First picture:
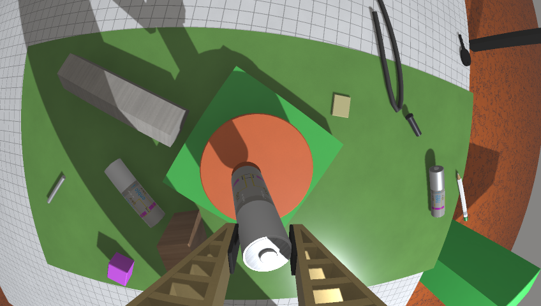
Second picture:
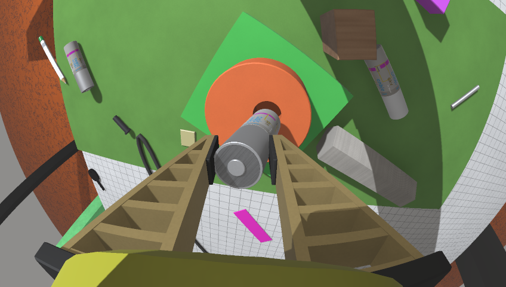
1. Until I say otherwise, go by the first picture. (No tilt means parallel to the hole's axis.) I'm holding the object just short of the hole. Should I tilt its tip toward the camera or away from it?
Away from the camera.

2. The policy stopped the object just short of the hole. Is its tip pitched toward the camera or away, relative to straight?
Its tip is pitched toward the camera.

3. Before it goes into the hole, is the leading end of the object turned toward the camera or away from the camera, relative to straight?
toward

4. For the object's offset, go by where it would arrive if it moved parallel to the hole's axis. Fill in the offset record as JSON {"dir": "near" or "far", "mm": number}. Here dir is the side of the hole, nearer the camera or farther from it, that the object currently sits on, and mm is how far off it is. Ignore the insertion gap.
{"dir": "near", "mm": 1.2}

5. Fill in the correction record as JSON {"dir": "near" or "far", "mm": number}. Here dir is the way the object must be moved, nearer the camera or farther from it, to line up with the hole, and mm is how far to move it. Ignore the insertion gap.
{"dir": "far", "mm": 1.2}

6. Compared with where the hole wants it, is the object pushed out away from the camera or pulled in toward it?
Pulled in

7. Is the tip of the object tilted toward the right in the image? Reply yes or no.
no

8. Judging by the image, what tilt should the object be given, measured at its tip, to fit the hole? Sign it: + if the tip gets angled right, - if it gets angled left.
2°

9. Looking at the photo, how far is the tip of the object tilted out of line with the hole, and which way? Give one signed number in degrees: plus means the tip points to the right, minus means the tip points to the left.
-2°
